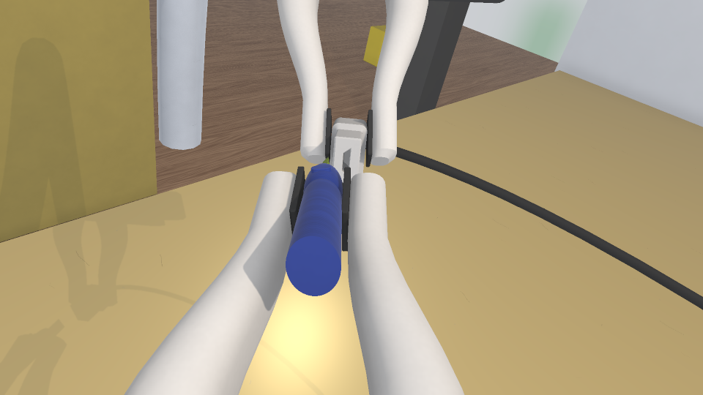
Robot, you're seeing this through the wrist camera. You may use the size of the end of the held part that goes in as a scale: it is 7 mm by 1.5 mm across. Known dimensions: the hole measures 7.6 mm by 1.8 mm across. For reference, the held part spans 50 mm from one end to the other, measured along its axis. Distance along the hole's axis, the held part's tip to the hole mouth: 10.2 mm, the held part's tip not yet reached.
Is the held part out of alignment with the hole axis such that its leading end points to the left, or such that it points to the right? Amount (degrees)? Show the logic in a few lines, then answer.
Leading end at [326, 170]
50 mm back along its center line: [313, 265]
If it were straight, that would be at [298, 264]
The difference has a component of 15.1 px to the right
At about 7.04 px/mm, that's 15.1 / 7.04 = 2.1 mm
Its tail end leans asin(2.1 / 50) = 2° that way, so its leading end points to the left
Answer: Left, 2 deg
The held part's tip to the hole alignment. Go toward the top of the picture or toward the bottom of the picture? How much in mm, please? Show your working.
Leading end at [326, 170], hole at [346, 162]
Gap along the axis ≈ 10.2 mm
Pushed straight in, it lands at [329, 160]
Its miss has a component of 2.1 px toward the top of the picture
Scale that way ≈ 3.65 px/mm
Offset = 2.1 / 3.65 = 0.6 mm
Answer: Down, 0.6 mm
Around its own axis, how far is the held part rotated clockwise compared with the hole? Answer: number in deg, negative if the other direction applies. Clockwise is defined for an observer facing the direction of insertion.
-9
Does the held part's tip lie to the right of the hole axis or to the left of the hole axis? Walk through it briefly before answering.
Leading end at [326, 170], hole at [346, 162]
Gap along the axis ≈ 10.2 mm
Pushed straight in, it lands at [329, 160]
Its miss has a component of 16.1 px to the left
Scale that way ≈ 3.75 px/mm
Offset = 16.1 / 3.75 = 4.3 mm
Answer: Left
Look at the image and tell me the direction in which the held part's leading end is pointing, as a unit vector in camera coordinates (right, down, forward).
[-0.01, -0.33, 0.95]
